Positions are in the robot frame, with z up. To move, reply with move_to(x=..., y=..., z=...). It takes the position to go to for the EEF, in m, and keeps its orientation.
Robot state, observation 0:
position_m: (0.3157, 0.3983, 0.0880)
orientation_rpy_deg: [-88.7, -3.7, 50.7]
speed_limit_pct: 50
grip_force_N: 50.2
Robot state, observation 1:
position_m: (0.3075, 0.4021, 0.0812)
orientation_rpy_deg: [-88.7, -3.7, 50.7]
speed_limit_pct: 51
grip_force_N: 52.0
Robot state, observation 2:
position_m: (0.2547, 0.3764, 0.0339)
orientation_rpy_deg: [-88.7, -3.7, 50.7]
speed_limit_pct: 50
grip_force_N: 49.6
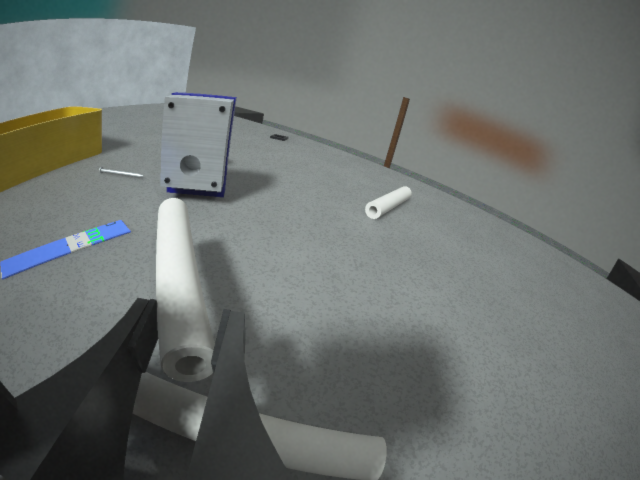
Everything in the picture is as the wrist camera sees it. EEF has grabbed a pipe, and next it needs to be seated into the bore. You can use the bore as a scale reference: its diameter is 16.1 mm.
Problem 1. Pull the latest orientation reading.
[-88.7, -3.7, 50.7]

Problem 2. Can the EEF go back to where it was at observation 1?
move_to(x=0.3075, y=0.4021, z=0.0812)

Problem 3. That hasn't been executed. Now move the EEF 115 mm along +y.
move_to(x=0.2547, y=0.4914, z=0.0339)
